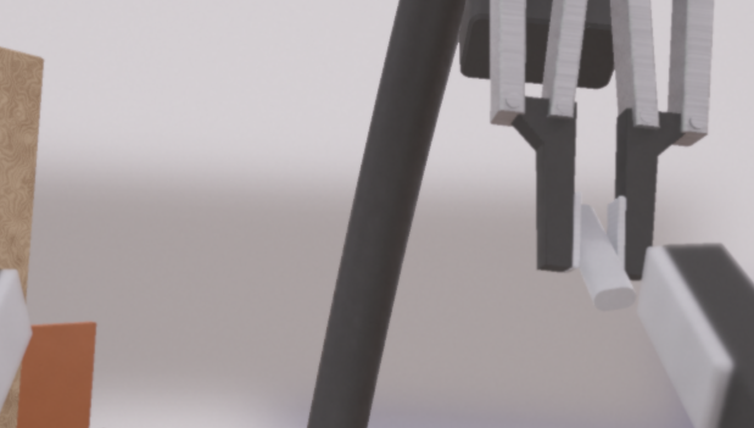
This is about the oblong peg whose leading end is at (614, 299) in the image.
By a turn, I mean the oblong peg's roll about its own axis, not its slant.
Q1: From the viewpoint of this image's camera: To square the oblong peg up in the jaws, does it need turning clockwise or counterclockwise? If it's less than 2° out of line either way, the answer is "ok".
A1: Clockwise
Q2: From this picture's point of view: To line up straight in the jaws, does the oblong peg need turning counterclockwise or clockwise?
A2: Clockwise
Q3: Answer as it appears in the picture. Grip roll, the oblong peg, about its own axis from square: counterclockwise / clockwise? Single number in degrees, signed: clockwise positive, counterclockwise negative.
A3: -19
